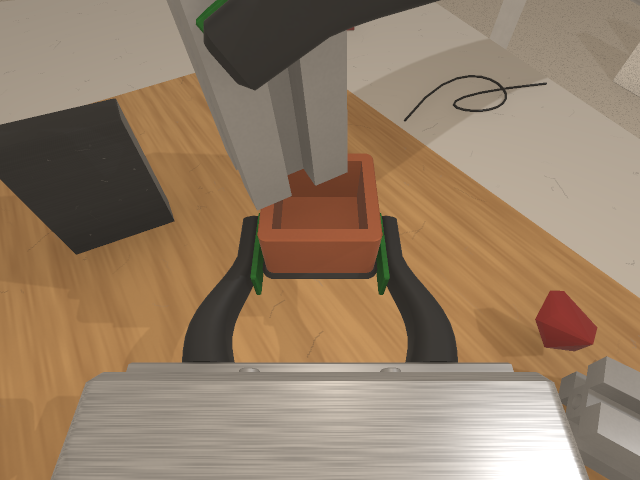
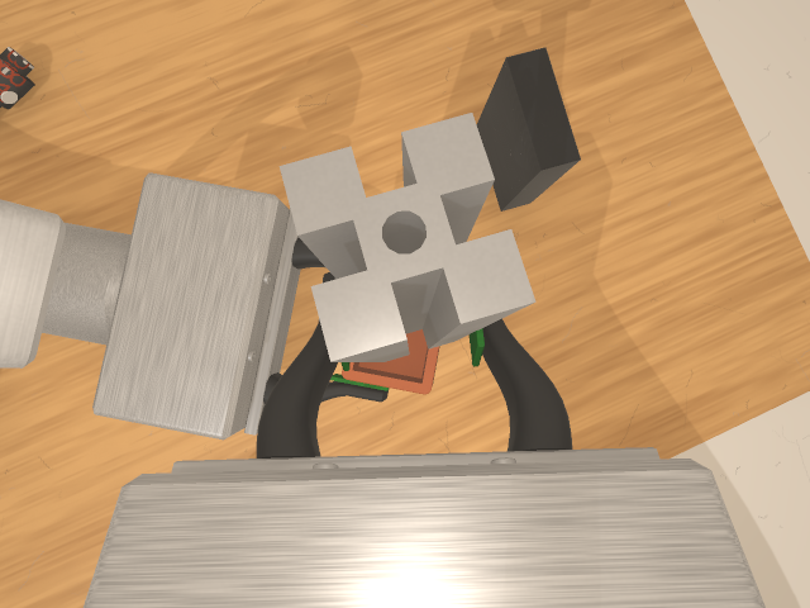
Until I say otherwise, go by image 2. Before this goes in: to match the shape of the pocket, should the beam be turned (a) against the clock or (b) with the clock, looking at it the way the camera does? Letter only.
b

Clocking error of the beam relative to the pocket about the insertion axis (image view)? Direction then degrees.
CCW 27 deg

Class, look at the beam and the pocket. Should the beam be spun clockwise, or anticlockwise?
clockwise

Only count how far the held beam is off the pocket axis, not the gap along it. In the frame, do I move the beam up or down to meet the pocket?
down

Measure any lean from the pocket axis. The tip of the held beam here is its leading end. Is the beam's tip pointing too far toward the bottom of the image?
Yes

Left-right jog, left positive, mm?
6.6 mm

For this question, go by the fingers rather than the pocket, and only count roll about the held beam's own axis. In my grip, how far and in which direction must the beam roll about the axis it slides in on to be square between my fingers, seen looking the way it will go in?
14° clockwise
